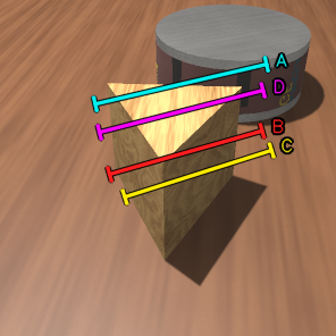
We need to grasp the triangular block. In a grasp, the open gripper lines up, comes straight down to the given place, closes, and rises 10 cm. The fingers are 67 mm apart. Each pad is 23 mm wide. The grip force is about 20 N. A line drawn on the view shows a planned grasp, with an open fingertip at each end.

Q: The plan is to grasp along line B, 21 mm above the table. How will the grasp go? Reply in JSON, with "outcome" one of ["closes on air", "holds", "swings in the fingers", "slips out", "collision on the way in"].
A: {"outcome": "holds"}
